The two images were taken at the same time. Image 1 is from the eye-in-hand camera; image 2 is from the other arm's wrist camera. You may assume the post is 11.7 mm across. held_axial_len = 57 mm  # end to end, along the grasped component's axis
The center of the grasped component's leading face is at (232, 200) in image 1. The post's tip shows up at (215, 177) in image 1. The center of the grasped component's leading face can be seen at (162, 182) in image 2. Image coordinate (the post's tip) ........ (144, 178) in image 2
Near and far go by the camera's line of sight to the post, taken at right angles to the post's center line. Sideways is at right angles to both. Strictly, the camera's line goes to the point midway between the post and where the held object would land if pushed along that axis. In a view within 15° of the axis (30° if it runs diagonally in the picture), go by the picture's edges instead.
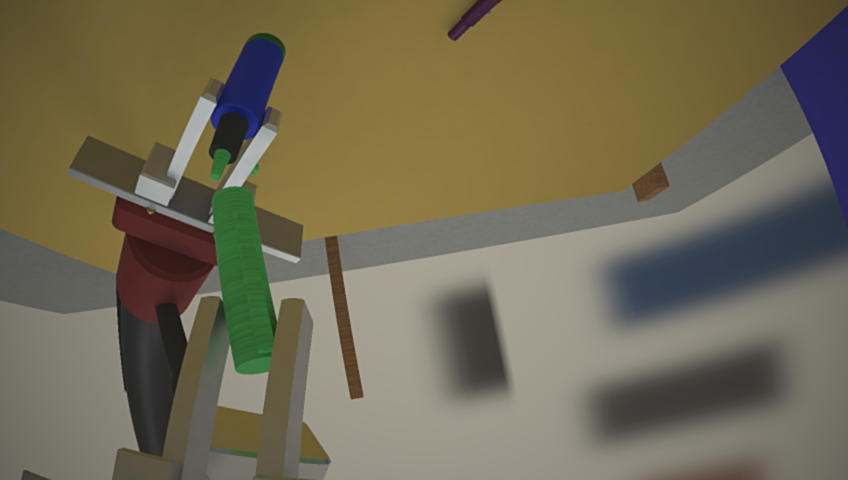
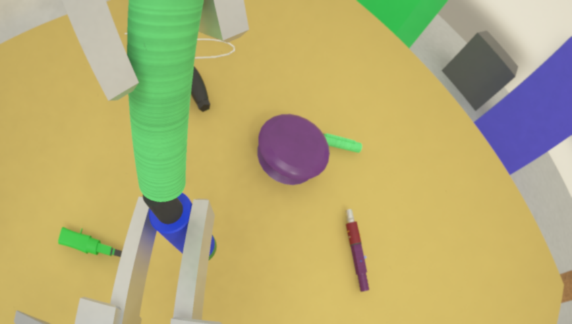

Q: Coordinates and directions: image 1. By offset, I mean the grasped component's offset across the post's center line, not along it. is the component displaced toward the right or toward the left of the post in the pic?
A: toward the right
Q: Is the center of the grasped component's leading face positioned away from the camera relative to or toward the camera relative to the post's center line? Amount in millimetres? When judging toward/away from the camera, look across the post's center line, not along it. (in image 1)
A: 4.8 mm away
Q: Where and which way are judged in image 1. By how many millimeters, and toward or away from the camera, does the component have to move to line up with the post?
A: 4.8 mm toward the camera.
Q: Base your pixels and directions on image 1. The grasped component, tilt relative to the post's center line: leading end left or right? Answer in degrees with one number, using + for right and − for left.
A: -17
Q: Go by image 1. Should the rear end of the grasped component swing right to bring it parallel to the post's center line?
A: No
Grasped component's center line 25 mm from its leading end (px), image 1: (241, 264)
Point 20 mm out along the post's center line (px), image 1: (199, 229)
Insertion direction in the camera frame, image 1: [-0.03, -0.86, 0.51]
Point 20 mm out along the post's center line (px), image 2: (117, 139)
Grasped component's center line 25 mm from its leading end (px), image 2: (159, 114)
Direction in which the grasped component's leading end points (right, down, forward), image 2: [-0.28, 0.70, 0.66]
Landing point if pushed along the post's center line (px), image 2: (165, 188)
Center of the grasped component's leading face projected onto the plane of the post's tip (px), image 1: (234, 191)
